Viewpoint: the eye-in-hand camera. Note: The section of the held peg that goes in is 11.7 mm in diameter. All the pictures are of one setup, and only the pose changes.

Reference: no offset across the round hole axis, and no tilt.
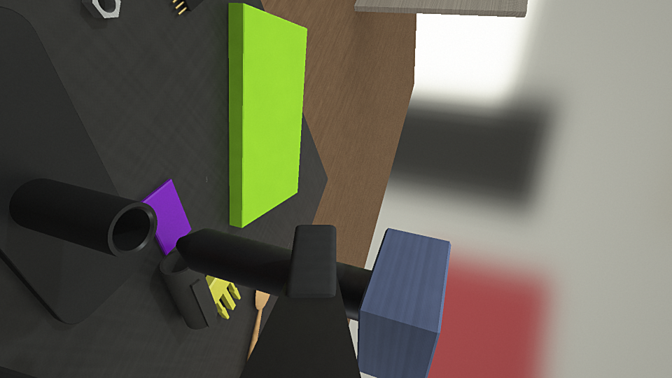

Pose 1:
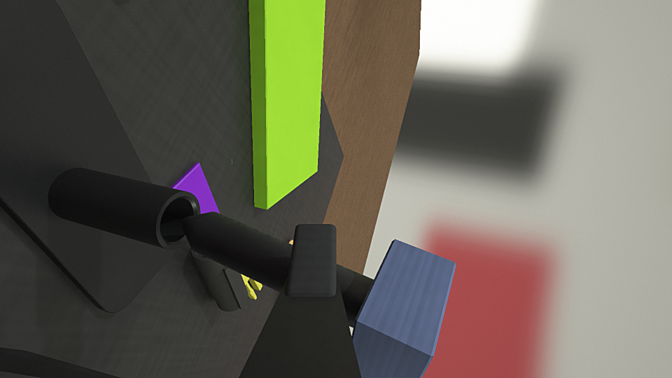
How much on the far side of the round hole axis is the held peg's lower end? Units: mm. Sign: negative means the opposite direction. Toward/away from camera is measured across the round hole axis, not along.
0
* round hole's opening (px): (179, 220)

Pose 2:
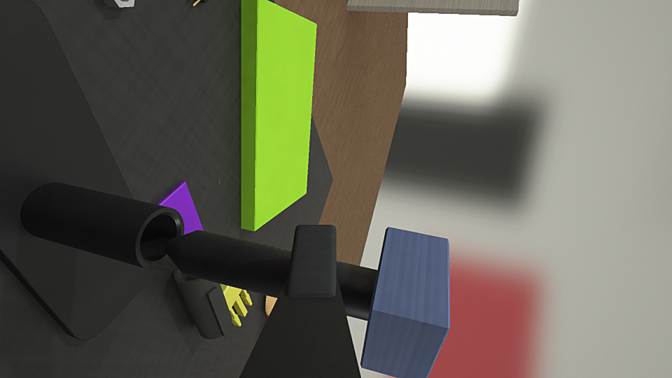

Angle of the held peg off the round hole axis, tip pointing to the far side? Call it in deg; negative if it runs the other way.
-5.4

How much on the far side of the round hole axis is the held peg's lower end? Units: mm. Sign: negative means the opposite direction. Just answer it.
1
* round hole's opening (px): (161, 238)
